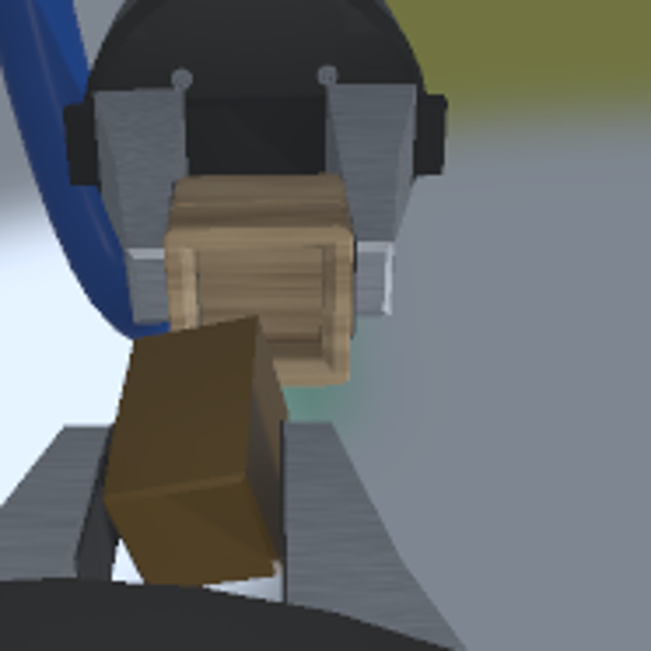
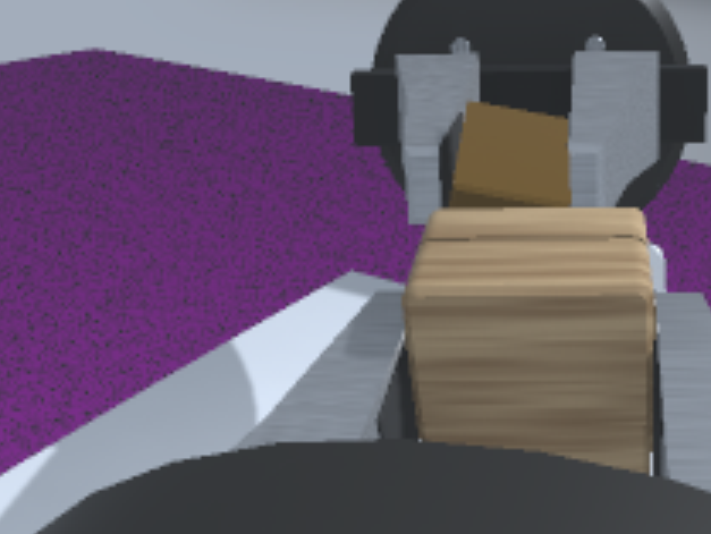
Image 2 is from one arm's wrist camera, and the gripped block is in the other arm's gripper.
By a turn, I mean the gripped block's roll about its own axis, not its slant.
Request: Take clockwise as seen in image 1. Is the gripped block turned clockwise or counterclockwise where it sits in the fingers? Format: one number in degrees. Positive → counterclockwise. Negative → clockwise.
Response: 13
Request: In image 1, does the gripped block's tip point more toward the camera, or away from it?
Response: away
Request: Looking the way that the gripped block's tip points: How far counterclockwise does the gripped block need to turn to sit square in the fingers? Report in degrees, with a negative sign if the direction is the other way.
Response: -13
